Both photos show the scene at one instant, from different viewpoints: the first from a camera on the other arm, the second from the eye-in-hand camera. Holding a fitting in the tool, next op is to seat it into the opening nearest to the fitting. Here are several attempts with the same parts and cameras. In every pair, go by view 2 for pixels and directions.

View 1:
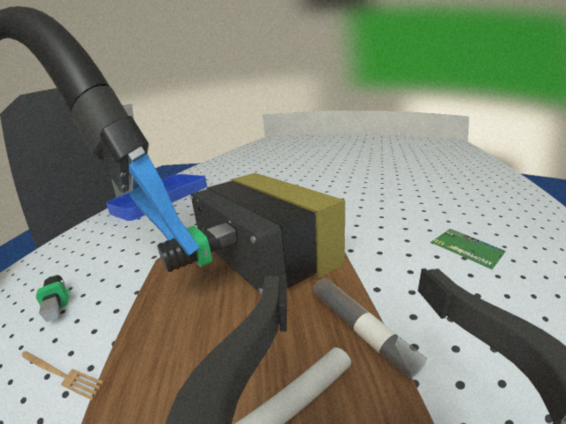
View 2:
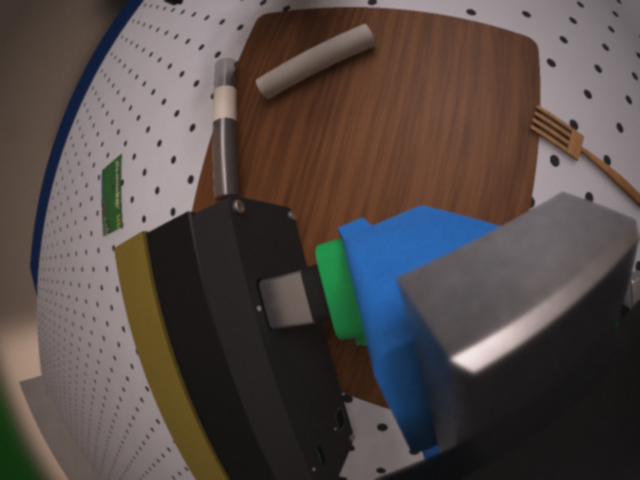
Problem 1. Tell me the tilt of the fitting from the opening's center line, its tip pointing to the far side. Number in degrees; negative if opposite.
0
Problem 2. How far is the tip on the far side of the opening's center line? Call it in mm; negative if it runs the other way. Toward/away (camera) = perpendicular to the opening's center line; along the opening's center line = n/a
0.0
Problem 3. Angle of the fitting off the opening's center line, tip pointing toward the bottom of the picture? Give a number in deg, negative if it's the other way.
0
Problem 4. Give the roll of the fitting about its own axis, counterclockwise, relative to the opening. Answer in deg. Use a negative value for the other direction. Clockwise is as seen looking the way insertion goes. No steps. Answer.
-1
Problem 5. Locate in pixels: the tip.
(272, 302)

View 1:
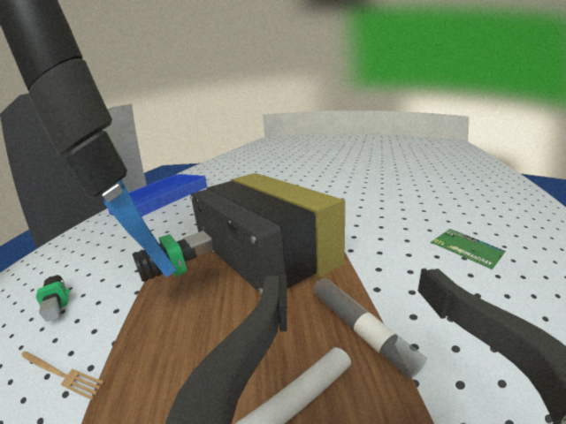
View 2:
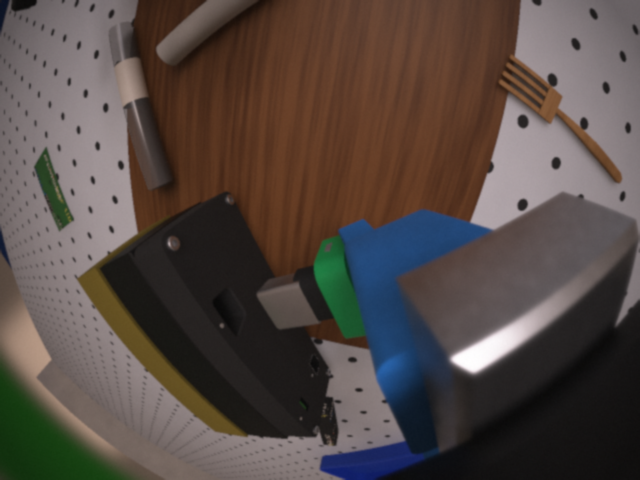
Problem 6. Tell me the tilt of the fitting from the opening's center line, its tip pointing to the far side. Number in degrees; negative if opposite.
0
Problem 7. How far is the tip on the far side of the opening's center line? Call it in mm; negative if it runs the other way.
0.0
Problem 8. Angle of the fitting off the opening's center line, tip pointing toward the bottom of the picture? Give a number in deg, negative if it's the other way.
0
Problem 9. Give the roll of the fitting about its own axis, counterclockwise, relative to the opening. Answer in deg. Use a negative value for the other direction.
0
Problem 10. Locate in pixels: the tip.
(272, 302)

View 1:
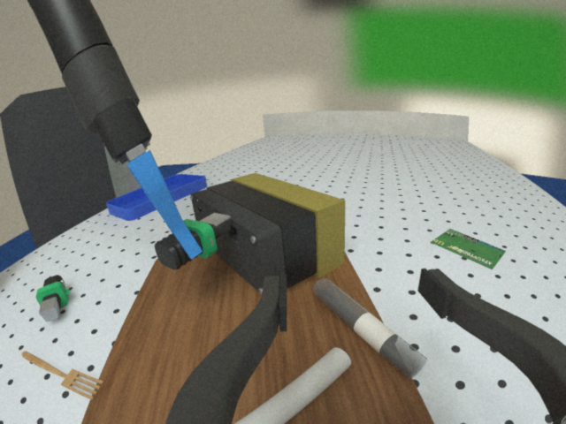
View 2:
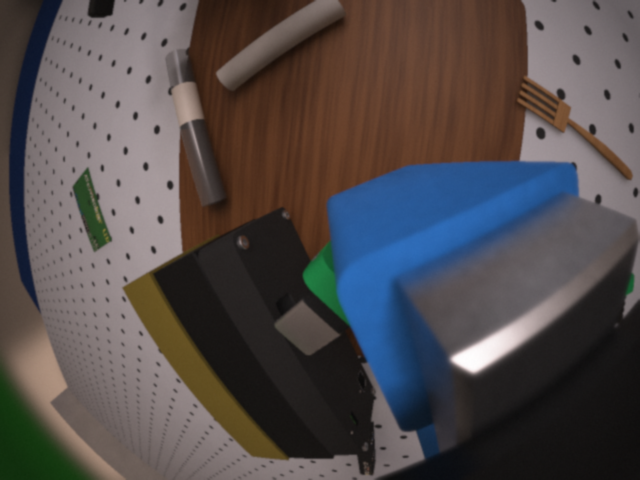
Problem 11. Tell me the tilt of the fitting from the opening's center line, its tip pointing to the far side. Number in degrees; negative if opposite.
11
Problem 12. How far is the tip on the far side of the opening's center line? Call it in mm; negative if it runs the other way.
-9.5
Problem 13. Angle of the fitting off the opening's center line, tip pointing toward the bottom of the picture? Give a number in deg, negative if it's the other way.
20
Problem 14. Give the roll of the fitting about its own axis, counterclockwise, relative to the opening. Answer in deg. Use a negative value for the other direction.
0
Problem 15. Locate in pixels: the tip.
(295, 332)
